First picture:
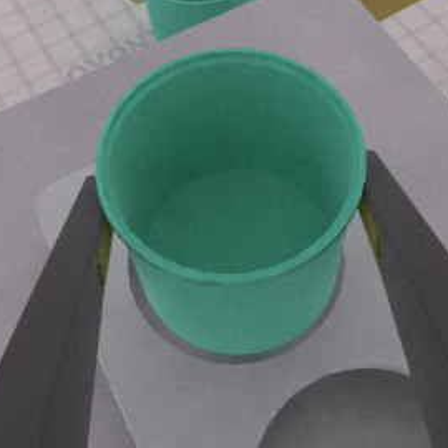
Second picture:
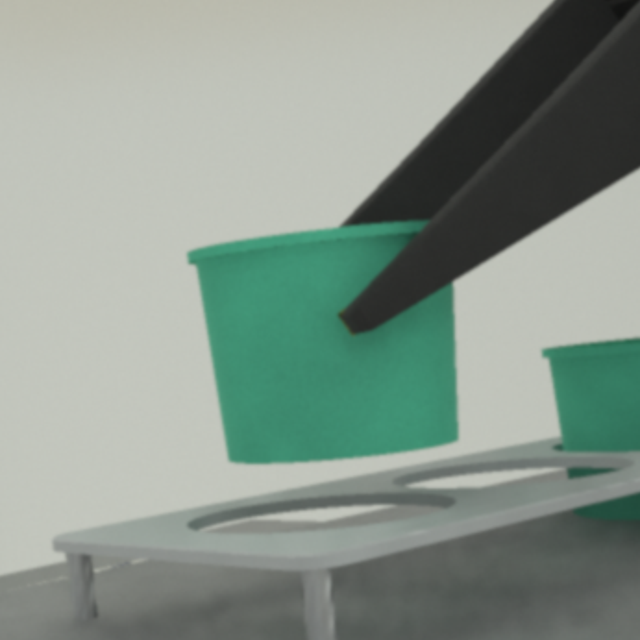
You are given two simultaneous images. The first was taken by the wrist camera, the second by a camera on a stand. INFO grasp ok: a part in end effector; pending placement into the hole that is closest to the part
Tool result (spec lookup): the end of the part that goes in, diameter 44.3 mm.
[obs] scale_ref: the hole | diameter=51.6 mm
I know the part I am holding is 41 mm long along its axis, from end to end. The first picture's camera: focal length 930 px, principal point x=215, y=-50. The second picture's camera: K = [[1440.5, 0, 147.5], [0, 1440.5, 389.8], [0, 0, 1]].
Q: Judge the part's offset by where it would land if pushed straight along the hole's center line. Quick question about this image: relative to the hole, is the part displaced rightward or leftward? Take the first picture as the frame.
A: It's displaced rightward.
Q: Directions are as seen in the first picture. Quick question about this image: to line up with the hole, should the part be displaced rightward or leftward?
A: It should be displaced leftward.
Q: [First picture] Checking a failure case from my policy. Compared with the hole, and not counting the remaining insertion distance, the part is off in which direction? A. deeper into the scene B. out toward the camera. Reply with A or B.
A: B
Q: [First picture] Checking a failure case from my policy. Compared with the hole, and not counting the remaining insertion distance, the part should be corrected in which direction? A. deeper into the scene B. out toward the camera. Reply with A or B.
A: A
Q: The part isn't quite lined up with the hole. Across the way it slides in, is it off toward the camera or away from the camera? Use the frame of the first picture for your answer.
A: toward
